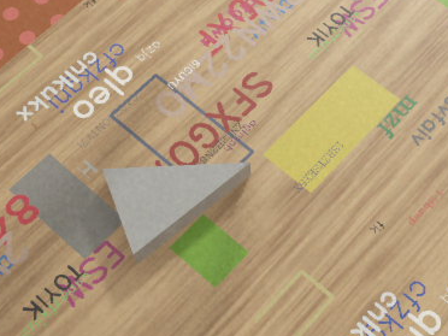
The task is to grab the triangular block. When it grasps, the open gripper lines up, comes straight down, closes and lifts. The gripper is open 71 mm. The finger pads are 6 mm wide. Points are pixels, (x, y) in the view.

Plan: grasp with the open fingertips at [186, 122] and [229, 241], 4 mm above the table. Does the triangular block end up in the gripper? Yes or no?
Yes
